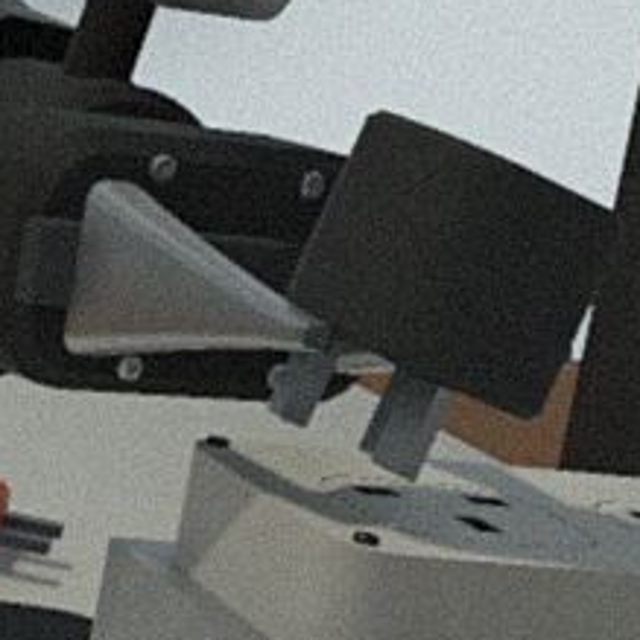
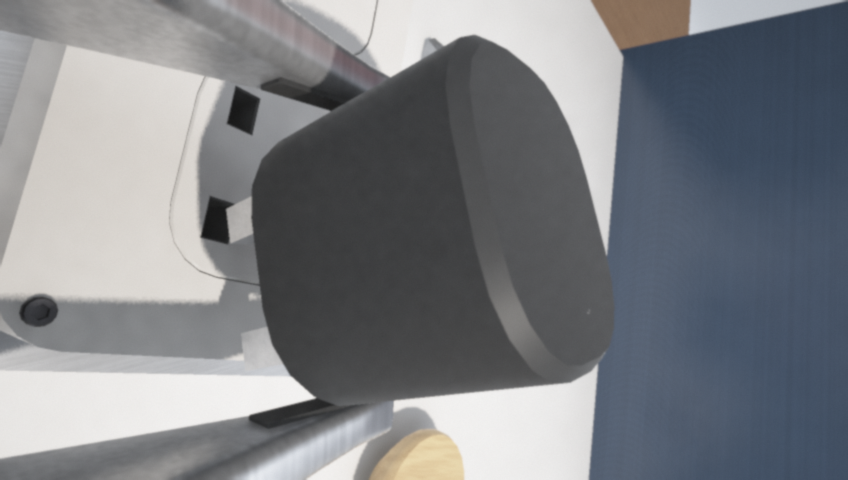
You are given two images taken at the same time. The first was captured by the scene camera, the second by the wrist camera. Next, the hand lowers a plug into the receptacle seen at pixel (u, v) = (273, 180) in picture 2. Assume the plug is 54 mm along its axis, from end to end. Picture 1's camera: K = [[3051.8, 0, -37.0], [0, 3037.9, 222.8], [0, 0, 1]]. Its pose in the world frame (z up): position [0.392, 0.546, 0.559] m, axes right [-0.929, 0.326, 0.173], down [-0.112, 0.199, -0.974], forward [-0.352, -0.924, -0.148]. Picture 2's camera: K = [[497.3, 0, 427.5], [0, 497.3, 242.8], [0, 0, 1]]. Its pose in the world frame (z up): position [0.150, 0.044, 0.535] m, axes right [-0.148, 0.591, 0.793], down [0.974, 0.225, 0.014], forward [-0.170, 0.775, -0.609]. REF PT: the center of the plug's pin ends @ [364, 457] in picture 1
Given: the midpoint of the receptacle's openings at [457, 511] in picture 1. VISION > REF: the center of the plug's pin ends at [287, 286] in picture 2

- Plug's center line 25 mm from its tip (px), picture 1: [427, 322]
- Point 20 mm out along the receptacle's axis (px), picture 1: [480, 399]
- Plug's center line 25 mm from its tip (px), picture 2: [385, 255]
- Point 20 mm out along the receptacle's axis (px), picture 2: [340, 173]
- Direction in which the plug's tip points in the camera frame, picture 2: [-0.80, 0.25, 0.55]
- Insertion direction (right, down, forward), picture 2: [-0.79, -0.01, 0.61]
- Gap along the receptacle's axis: 8 mm
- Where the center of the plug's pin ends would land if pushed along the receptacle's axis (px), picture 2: [261, 283]
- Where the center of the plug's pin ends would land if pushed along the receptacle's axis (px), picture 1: [355, 505]
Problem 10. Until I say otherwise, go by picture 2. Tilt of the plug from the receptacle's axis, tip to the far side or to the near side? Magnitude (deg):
3 deg to the near side
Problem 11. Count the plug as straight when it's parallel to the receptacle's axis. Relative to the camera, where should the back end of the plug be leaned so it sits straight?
Toward the camera
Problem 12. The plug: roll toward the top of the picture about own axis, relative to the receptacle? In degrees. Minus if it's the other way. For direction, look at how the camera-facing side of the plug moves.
-11
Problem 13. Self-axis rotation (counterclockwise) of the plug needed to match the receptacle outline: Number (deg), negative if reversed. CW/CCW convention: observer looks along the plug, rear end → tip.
-11
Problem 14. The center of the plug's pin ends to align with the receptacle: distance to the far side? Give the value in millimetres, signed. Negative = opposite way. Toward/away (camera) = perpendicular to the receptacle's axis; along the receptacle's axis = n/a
3
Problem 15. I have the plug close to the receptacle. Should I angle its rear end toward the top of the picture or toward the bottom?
Bottom
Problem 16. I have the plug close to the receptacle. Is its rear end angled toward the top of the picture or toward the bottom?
Top
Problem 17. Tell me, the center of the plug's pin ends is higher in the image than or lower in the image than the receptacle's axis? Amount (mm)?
21 mm lower
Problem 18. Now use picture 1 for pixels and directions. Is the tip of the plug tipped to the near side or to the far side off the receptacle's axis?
Near side
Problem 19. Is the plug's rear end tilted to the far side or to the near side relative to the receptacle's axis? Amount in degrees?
9 deg to the far side
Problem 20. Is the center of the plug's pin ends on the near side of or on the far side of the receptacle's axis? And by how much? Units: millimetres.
12 mm to the near side
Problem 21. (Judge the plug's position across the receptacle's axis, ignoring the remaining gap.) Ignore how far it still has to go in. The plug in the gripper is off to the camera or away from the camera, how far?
To the camera, 12 mm.
